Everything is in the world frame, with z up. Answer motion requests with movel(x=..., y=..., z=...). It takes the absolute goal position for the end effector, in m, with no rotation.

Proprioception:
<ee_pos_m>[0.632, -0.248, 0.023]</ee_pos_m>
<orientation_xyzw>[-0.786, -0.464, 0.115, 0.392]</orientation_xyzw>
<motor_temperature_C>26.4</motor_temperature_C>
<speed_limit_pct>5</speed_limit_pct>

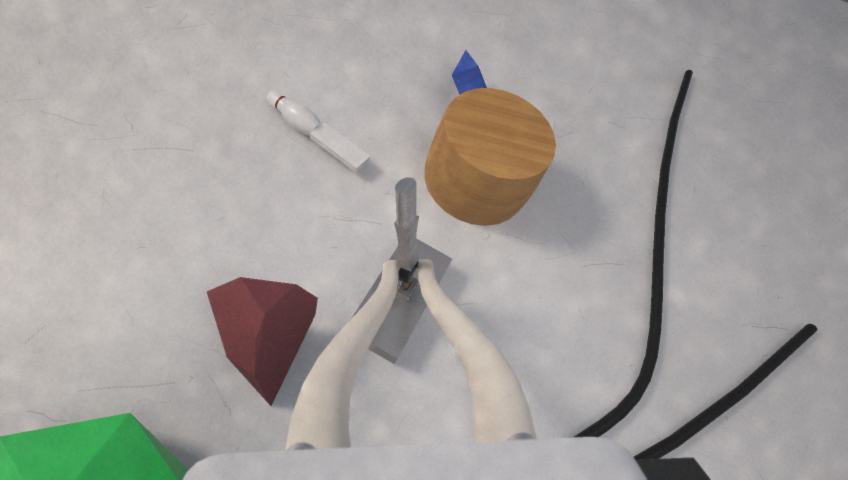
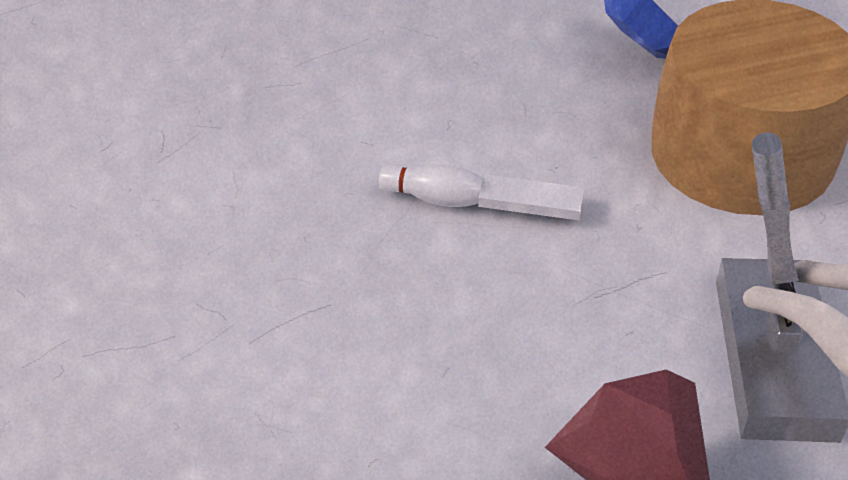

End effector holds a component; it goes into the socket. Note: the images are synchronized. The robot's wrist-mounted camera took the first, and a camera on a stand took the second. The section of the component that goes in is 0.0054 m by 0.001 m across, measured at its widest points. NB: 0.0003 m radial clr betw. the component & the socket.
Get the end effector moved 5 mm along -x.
movel(x=0.627, y=-0.248, z=0.023)
